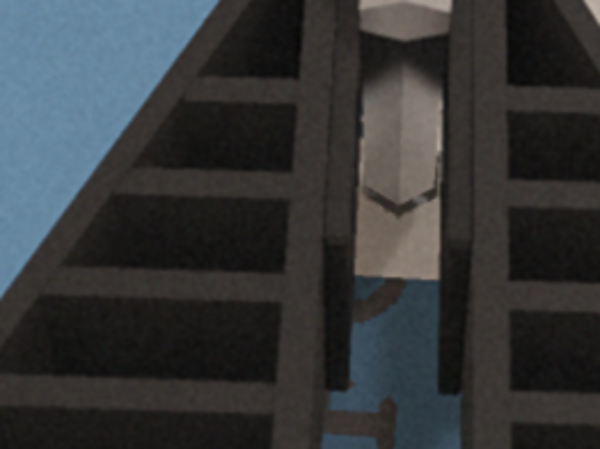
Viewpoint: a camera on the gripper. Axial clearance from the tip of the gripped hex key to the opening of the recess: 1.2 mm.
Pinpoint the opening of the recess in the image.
(400, 174)
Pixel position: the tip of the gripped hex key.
(400, 168)
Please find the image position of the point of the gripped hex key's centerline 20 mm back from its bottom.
(402, 84)
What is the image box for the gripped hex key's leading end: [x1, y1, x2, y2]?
[365, 133, 434, 204]
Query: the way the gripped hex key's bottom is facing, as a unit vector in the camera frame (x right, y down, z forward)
[0.00, 0.29, 0.96]
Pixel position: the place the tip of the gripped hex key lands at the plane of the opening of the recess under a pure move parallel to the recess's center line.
(400, 173)
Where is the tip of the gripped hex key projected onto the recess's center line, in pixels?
(400, 169)
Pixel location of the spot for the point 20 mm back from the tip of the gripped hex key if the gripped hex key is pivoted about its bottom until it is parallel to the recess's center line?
(389, 83)
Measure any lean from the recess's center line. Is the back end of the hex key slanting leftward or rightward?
It slants rightward.
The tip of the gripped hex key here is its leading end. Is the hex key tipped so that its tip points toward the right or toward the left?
Its tip points toward the left.
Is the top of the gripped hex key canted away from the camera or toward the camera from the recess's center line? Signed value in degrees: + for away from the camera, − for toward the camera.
-1
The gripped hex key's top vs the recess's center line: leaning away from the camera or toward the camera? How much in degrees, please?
toward, 1°
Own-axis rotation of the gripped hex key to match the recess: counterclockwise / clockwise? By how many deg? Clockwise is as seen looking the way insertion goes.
clockwise, 2°
